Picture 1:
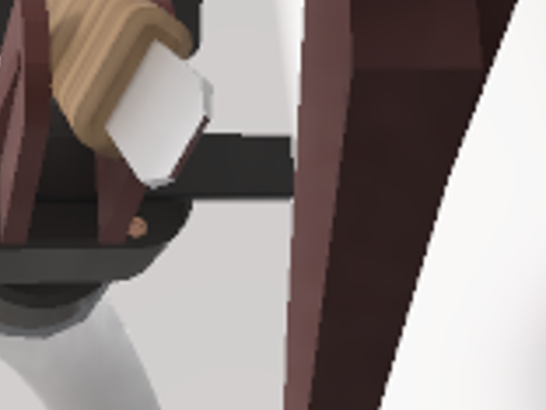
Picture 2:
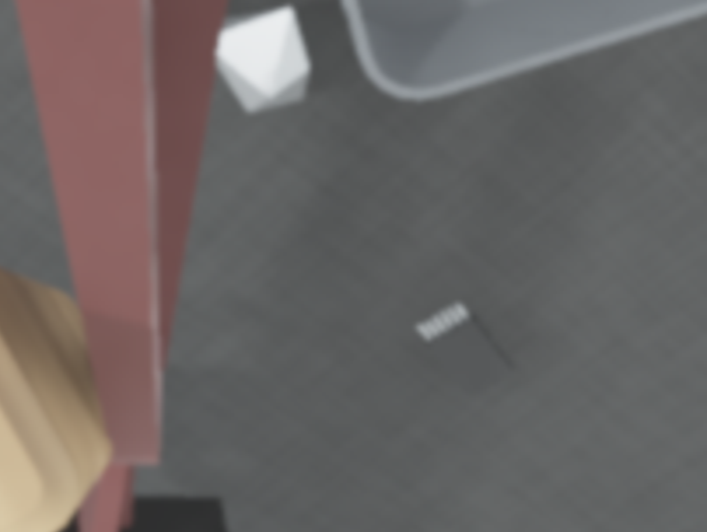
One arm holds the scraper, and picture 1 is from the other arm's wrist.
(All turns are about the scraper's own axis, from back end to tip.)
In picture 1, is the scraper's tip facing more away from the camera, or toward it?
Toward
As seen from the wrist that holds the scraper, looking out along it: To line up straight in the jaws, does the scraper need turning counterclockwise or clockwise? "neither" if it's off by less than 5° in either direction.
Clockwise
